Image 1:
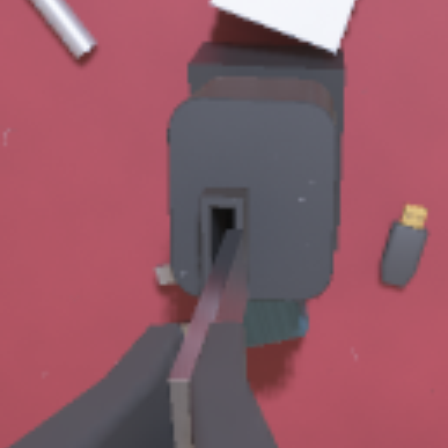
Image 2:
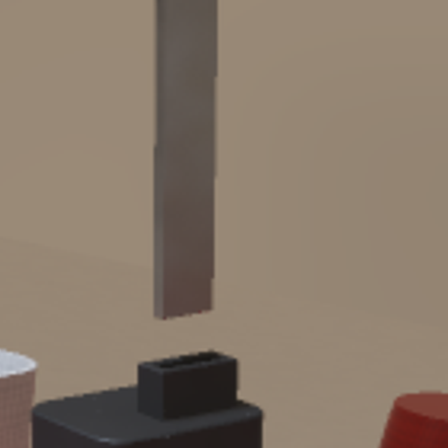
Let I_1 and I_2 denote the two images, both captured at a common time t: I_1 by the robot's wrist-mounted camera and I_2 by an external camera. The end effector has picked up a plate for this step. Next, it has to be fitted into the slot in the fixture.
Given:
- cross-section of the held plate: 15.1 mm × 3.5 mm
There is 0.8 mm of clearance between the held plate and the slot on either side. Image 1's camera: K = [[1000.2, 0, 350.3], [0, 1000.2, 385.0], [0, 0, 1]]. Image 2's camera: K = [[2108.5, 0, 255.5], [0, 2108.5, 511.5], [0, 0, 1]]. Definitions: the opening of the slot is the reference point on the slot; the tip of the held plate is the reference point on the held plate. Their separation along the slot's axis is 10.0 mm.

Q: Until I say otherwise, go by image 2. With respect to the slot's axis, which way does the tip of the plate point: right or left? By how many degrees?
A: 0°
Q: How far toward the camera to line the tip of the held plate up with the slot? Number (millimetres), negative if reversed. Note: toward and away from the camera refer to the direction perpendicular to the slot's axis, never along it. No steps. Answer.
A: 4.1
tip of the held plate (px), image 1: (237, 263)
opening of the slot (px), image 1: (222, 245)
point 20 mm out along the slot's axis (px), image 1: (214, 268)
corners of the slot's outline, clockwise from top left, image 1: (211, 208), (234, 208), (234, 282), (212, 281)
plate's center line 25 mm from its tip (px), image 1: (227, 296)
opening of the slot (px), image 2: (188, 360)
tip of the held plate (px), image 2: (183, 314)
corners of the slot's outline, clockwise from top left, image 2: (152, 363), (210, 353), (223, 357), (165, 367)
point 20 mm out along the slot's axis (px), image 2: (189, 275)
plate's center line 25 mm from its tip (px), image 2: (184, 206)
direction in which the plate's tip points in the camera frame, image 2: [-0.02, 0.95, 0.32]
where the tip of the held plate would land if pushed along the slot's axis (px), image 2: (182, 356)
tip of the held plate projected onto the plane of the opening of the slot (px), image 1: (241, 252)
